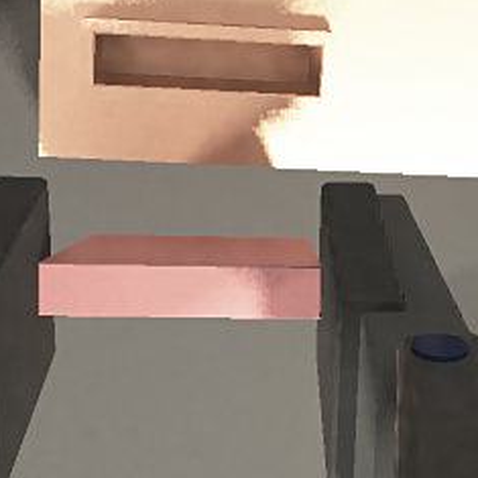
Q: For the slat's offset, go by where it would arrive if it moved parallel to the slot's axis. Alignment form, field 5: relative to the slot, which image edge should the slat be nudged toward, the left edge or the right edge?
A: Right edge

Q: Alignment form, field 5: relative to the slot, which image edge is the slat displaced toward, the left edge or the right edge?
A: Left edge

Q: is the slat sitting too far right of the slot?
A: no

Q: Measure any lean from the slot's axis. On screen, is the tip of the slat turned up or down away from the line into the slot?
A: down

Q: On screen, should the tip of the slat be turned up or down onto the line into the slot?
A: up

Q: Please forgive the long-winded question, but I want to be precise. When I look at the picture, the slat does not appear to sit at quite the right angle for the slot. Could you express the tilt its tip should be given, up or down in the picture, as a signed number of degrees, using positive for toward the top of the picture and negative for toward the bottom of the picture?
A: +9°

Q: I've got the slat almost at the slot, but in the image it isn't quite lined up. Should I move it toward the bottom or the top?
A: top

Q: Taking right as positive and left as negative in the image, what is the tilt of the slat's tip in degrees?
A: 3°

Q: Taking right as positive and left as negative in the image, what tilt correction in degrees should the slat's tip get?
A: -3°

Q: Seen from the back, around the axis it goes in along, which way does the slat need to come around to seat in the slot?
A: Clockwise
